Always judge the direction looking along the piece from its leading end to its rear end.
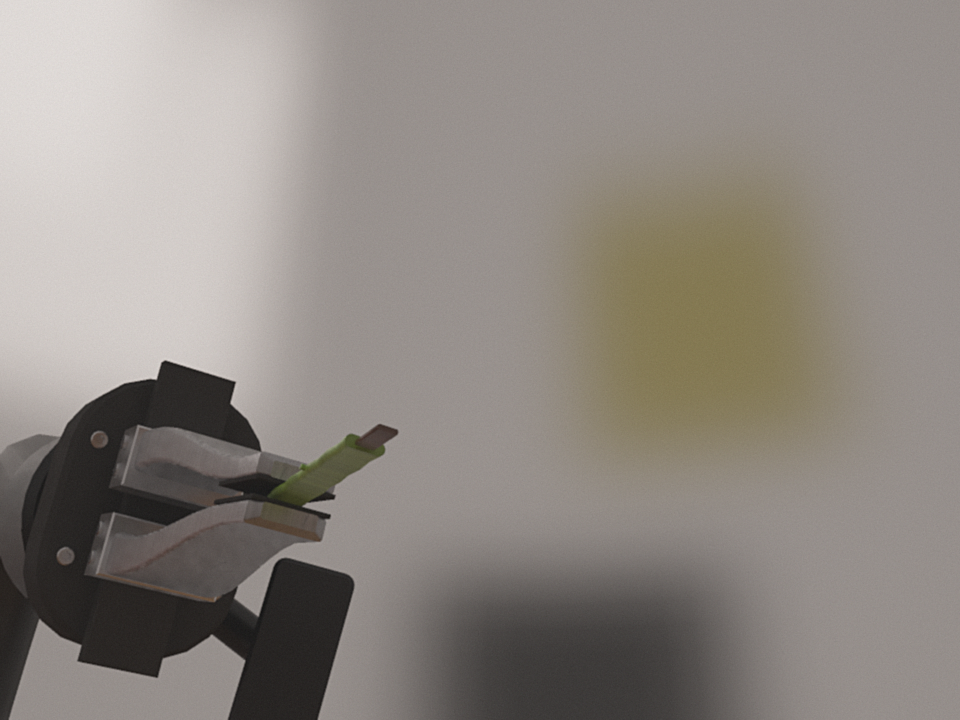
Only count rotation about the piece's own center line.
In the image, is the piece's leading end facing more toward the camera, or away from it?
Toward
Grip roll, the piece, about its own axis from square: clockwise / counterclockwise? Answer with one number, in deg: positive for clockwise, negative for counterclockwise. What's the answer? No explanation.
3
